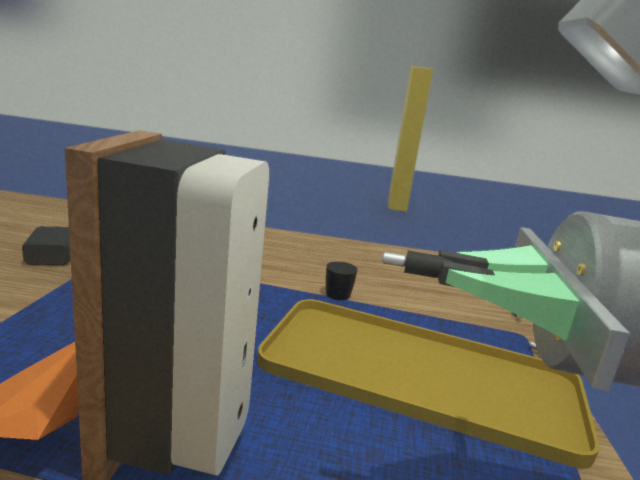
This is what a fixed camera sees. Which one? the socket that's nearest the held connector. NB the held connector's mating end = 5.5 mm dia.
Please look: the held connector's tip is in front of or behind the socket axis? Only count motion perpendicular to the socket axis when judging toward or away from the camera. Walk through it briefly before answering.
Leading end at [382, 257], socket at [255, 223]
Gap along the axis ≈ 62.2 mm
Pushed straight in, it lands at [255, 234]
Its miss has a component of 2.0 px away from the viewer
Scale that way ≈ 0.55 px/mm
Offset = 2.0 / 0.55 = 3.6 mm
Answer: behind
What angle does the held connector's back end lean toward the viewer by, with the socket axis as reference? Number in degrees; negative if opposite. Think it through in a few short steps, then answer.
If it were straight, the held connector would be seen about 89° from end-on
It's seen about 86° from end-on
Its back end leans 89 - 86 = 3° toward the viewer, so its leading end points away from the viewer
Answer: 3
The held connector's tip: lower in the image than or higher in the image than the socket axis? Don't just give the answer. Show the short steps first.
Leading end at [382, 257], socket at [255, 223]
Gap along the axis ≈ 62.2 mm
Pushed straight in, it lands at [255, 234]
Its miss has a component of 10.7 px toward the bottom of the picture
Scale that way ≈ 2.08 px/mm
Offset = 10.7 / 2.08 = 5.1 mm
Answer: lower
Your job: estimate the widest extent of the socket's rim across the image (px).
13
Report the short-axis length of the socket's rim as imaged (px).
4
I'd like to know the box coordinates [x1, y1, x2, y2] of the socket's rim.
[253, 216, 257, 229]
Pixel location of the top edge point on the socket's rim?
[256, 216]
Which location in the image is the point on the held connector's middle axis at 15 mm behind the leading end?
[414, 262]
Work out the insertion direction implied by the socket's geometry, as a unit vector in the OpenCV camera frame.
[-0.97, -0.18, 0.14]
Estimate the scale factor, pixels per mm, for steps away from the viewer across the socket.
0.6
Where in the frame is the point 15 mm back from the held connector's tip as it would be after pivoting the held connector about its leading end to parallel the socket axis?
[414, 263]
